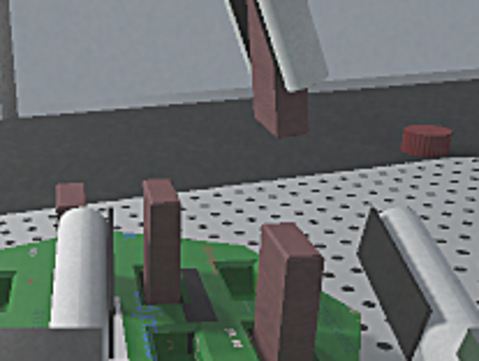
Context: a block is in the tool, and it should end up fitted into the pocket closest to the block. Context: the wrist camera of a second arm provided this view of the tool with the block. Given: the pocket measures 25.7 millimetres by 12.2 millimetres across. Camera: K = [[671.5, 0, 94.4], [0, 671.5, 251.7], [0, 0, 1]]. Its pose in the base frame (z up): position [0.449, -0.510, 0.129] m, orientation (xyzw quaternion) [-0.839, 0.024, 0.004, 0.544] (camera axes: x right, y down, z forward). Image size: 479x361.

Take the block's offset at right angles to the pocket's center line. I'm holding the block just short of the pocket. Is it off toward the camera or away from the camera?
It's off away from the camera.
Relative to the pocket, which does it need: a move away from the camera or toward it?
toward
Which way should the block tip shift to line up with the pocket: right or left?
left
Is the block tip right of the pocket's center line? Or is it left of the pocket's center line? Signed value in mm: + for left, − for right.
-7
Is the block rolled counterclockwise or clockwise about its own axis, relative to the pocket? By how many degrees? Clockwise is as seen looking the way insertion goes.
counterclockwise, 2°
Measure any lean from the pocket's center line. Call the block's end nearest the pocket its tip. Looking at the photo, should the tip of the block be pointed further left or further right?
It should be pointed further left.
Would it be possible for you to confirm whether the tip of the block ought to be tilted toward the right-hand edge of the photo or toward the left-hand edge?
It ought to be tilted toward the left-hand edge.
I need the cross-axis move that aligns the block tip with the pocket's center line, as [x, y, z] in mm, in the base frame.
[-8.6, -3.3, 0.0]
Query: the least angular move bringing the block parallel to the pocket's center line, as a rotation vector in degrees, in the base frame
[-3, 8, 0]
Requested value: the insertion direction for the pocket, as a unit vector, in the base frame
[0.00, 0.00, -1.00]
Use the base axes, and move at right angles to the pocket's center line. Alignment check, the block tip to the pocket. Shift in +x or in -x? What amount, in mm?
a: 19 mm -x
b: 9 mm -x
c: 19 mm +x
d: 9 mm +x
b
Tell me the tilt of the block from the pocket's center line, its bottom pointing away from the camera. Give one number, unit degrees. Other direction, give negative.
5
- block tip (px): x=280, y=126
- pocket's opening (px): x=245, y=279
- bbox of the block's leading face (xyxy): [257, 114, 305, 139]
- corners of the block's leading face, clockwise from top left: x=257, y=119, x=281, y=114, x=305, y=134, x=279, y=139
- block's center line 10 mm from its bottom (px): x=278, y=93
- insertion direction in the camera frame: [0.03, 0.91, 0.41]
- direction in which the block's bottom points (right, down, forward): [0.17, 0.88, 0.45]
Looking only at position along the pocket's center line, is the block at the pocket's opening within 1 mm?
no
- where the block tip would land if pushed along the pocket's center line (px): x=268, y=273
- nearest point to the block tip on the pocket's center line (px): x=254, y=130
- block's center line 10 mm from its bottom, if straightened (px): x=283, y=93
